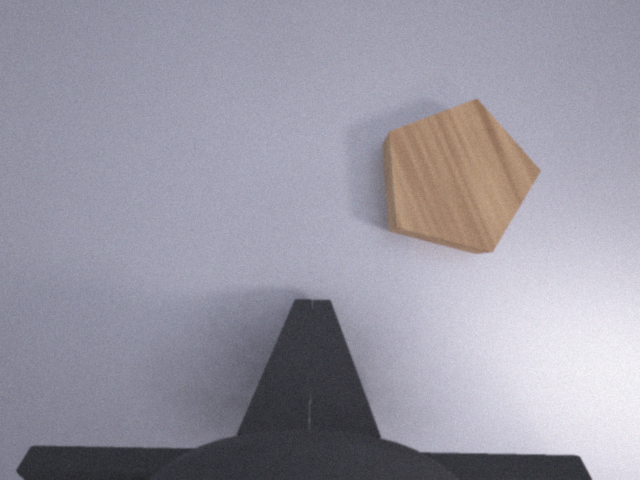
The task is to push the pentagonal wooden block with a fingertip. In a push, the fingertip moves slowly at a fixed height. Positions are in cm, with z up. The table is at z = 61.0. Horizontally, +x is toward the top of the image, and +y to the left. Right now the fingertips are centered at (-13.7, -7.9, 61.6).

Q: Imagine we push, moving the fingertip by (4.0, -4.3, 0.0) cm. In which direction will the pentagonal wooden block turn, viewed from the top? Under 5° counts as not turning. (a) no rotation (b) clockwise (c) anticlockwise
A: a
